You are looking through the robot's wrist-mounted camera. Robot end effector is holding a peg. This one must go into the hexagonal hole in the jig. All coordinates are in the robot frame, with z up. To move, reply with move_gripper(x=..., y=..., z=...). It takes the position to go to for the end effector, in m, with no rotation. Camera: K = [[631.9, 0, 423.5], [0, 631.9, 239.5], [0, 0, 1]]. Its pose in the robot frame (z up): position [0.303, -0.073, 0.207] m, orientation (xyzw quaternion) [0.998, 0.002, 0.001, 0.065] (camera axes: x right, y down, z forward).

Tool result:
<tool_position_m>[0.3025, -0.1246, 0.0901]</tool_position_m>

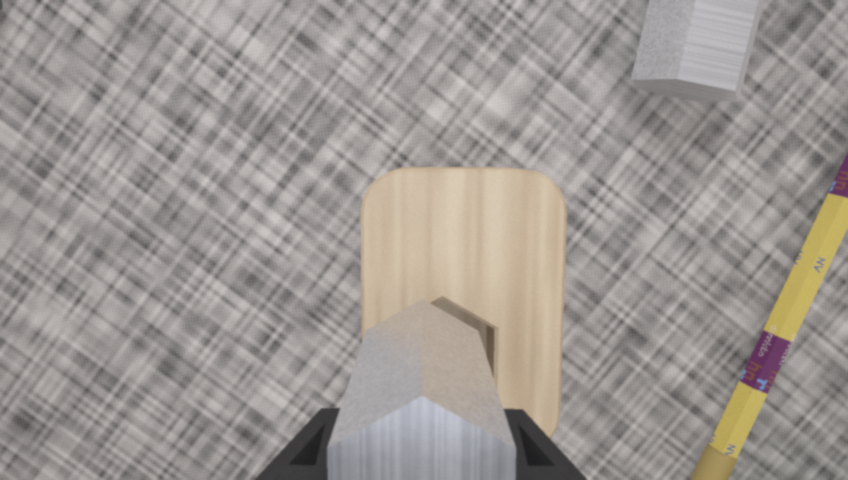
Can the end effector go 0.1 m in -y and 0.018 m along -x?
move_gripper(x=0.2845, y=-0.2246, z=0.0901)
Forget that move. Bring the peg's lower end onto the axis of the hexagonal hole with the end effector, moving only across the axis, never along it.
move_gripper(x=0.3080, y=-0.1276, z=0.0901)
